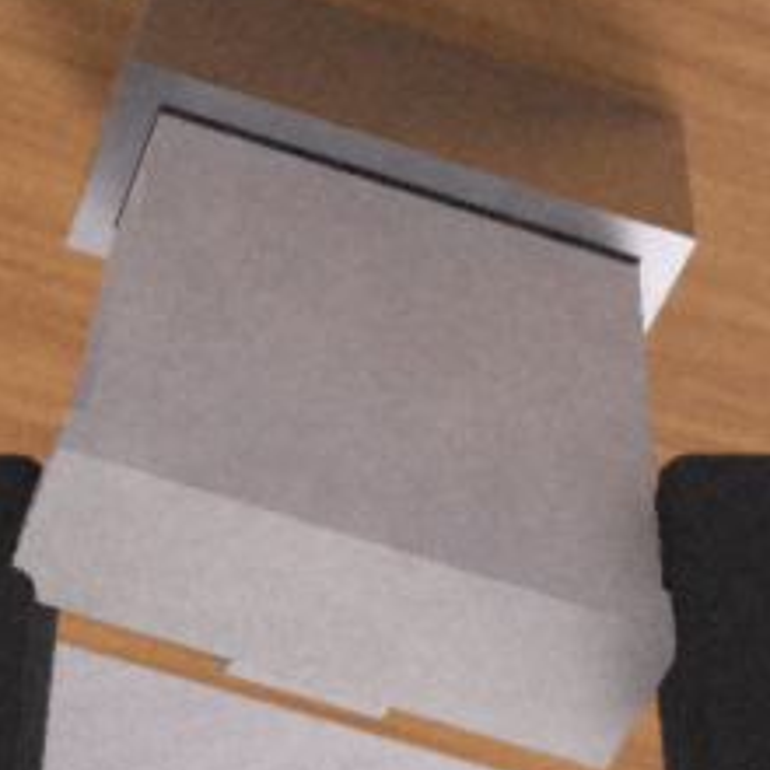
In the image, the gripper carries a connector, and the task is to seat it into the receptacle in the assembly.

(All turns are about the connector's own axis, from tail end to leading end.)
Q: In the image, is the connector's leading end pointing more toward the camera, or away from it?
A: Away
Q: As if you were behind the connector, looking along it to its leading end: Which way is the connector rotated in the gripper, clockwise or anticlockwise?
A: Clockwise
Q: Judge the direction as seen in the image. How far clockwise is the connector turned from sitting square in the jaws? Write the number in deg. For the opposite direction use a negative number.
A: 19
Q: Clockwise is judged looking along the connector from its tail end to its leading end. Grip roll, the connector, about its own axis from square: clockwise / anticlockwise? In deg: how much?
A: Clockwise, 19 deg
